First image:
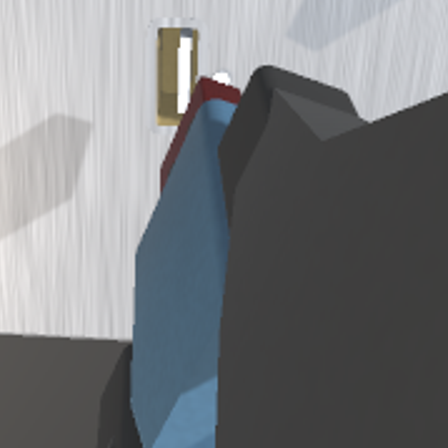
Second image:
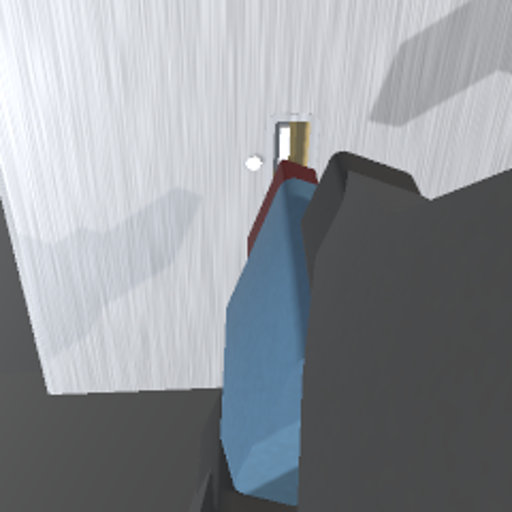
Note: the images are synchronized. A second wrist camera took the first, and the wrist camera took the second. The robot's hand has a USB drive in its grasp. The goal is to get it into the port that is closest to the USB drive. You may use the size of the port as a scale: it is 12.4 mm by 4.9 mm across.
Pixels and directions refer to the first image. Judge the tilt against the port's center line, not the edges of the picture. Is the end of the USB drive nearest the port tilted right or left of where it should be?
left
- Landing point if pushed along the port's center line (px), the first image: (200, 88)
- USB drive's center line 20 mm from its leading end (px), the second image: (289, 302)
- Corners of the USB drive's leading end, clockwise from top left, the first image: (200, 74), (241, 88), (197, 182), (159, 169)
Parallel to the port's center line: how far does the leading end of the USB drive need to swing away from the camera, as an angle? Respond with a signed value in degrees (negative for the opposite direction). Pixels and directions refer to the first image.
5
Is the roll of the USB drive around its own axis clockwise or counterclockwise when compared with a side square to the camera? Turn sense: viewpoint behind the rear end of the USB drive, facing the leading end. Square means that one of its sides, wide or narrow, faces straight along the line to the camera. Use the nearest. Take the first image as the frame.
Clockwise
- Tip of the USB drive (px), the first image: (198, 130)
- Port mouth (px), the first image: (176, 78)
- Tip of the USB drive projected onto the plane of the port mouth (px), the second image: (270, 153)
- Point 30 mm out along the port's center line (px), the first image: (163, 193)
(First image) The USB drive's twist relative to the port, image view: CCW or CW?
CW
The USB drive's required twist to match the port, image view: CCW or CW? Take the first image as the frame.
CCW
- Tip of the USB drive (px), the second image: (280, 204)
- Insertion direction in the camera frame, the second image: [-0.06, -0.57, 0.82]
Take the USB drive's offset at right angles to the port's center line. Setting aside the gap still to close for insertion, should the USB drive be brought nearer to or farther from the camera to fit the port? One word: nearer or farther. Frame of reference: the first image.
nearer
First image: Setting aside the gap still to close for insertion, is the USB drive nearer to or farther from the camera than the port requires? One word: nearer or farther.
farther
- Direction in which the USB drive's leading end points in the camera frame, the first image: [0.00, -0.49, 0.87]
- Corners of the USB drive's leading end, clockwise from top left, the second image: (281, 157), (316, 169), (279, 249), (246, 238)
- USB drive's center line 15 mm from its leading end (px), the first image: (207, 210)
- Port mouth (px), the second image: (290, 161)
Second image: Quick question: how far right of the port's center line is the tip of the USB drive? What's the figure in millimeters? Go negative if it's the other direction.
-3
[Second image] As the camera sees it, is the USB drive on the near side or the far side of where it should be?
the near side
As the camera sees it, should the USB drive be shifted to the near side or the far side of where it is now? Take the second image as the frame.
the far side
